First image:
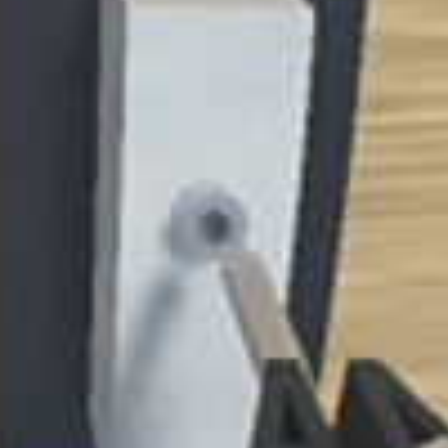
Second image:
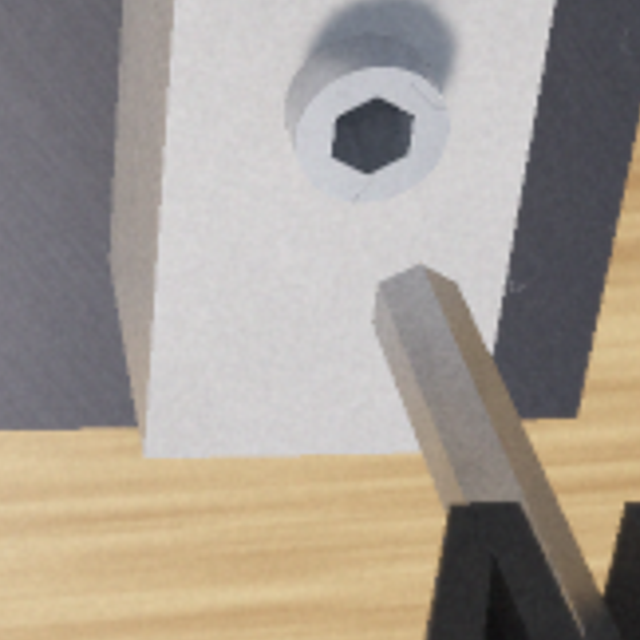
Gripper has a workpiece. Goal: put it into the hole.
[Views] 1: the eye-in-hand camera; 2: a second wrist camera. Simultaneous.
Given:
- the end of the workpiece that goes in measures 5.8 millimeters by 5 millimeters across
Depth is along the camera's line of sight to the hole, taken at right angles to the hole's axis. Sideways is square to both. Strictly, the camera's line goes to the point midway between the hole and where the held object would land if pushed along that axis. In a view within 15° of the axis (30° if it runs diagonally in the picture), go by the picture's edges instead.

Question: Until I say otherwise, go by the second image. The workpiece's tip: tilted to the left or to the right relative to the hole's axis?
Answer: left
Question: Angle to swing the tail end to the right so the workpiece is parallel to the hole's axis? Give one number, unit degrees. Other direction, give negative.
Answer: -2
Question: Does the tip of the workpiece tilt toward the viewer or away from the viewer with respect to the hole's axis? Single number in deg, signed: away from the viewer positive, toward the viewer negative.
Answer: 4
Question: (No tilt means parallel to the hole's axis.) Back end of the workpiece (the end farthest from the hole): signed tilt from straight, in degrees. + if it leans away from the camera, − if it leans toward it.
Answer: -4°
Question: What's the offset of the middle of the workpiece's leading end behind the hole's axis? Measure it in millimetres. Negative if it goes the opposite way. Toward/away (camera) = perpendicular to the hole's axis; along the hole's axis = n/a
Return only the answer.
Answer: 2.5
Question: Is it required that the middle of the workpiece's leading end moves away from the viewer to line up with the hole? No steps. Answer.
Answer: no
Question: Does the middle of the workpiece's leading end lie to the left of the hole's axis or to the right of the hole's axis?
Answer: left
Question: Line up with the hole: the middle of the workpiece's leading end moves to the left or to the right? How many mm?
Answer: right, 1.2 mm
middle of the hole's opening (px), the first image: (212, 228)
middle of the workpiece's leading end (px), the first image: (239, 264)
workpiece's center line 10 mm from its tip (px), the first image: (256, 307)
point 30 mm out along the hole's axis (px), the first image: (261, 338)
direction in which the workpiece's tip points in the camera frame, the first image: [-0.01, -0.59, 0.81]
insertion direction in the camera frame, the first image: [0.00, -0.52, 0.85]
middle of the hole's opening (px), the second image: (372, 136)
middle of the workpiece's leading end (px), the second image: (413, 300)
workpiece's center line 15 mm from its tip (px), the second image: (465, 424)
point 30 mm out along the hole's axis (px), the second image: (467, 389)
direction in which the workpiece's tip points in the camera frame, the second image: [0.01, -0.55, 0.84]
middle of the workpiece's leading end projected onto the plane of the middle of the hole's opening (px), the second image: (366, 172)
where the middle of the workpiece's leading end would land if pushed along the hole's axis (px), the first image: (214, 210)
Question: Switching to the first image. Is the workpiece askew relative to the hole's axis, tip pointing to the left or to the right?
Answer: right
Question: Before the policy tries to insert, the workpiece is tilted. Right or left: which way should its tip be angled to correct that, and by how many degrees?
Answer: Left, 2 degrees
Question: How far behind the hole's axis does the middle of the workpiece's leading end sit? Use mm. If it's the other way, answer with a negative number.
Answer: -2.4
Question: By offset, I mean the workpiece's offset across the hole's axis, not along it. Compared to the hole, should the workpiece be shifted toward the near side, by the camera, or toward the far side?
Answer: Toward the far side, 2.4 mm.
